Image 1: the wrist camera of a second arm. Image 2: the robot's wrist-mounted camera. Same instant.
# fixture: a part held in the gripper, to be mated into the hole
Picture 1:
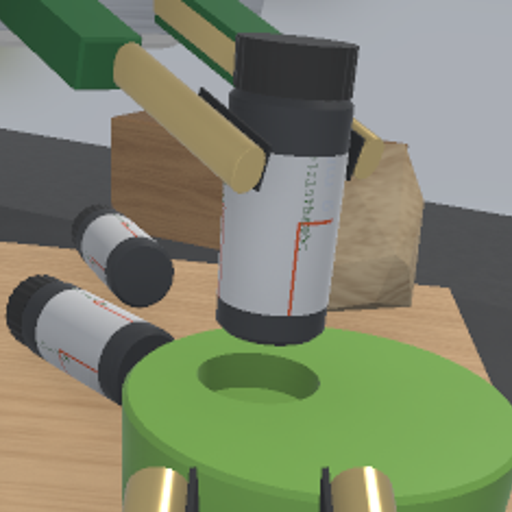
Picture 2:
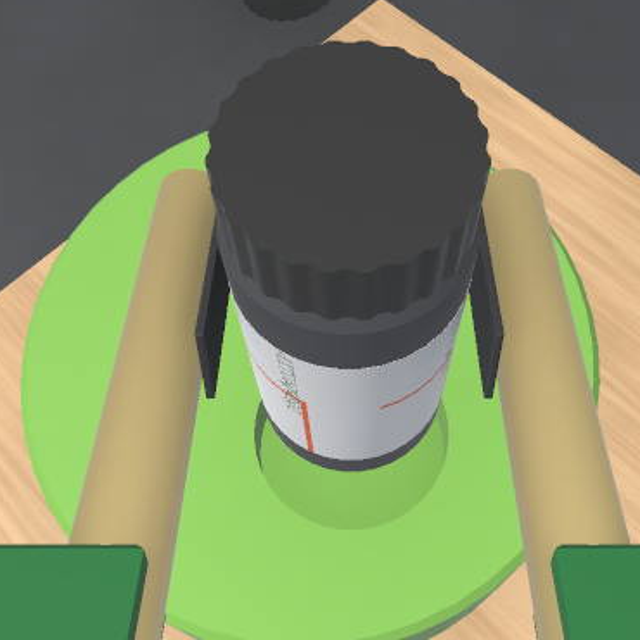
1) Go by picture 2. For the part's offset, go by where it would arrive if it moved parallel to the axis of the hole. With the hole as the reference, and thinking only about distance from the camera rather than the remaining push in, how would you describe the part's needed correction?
Closer to the camera

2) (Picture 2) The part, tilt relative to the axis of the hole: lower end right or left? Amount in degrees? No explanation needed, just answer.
0°

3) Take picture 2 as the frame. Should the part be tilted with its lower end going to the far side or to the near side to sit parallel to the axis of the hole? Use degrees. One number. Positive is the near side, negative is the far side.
0

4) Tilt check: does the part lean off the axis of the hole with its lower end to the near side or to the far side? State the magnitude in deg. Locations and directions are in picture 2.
0°

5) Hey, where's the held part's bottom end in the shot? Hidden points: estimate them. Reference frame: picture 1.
x=269, y=327

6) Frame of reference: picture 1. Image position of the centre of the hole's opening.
x=258, y=376

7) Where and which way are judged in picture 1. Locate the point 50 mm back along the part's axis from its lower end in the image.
x=286, y=155

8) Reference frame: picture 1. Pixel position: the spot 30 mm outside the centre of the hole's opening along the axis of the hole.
x=267, y=285

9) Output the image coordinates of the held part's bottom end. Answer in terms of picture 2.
x=351, y=385

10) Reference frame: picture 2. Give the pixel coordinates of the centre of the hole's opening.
x=351, y=429

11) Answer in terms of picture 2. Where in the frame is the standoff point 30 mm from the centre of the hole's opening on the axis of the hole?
x=349, y=378

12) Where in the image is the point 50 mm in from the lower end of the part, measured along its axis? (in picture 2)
x=349, y=263

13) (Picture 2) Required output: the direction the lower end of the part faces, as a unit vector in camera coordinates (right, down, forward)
[0.01, 0.51, 0.86]

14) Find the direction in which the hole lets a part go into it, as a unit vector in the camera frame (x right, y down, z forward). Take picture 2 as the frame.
[0.01, 0.50, 0.86]

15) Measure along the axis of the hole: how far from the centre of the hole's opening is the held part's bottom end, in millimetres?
17.8 mm

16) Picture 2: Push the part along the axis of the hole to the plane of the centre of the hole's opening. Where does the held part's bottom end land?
x=352, y=414

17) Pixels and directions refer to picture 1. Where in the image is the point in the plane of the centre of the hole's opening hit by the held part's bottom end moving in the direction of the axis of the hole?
x=264, y=380
